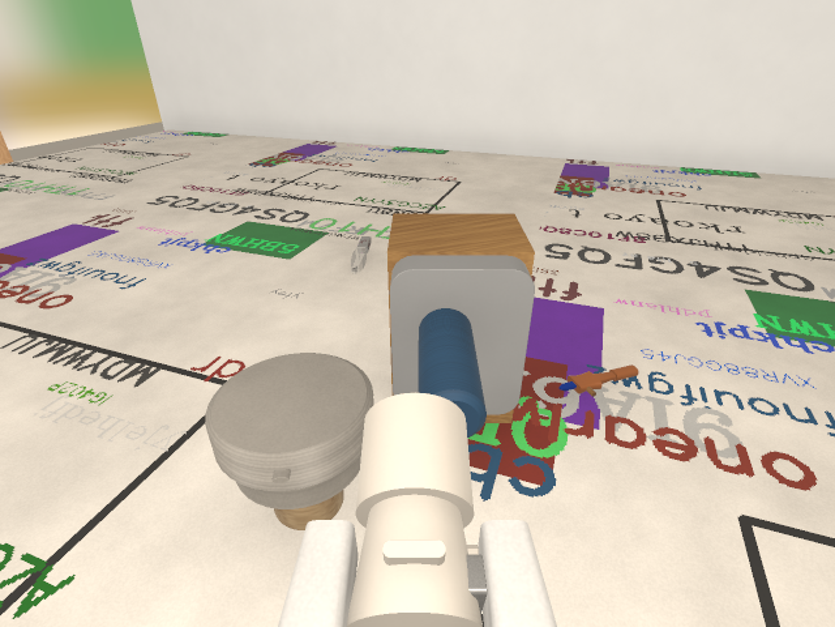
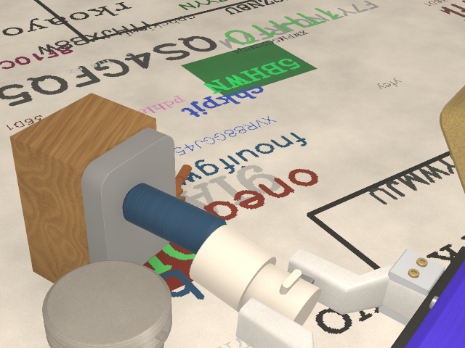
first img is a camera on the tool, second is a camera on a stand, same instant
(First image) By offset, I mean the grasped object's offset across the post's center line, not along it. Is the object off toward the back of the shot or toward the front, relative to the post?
Toward the front

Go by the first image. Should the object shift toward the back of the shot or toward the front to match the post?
Toward the back

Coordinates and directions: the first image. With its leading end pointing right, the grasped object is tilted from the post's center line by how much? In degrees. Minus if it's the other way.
+0.2

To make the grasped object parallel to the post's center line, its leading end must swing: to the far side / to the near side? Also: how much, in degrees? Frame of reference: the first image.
far side, 12.8 degrees

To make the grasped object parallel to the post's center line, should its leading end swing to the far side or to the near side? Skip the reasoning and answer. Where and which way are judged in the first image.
far side

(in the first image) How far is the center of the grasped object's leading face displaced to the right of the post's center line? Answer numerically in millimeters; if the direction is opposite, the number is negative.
-9.8

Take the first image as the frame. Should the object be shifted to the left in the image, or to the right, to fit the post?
It should be shifted to the right.
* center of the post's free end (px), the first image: (452, 421)
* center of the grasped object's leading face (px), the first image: (415, 423)
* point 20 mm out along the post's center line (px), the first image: (457, 483)
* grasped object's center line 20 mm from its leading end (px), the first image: (414, 498)
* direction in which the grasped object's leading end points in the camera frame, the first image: [0.00, -0.68, 0.73]
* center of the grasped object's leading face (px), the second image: (209, 251)
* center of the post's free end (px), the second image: (217, 240)
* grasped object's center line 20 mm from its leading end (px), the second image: (248, 279)
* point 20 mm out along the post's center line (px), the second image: (257, 259)
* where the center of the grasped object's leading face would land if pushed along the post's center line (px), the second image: (203, 248)
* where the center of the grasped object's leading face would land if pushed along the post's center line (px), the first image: (415, 415)
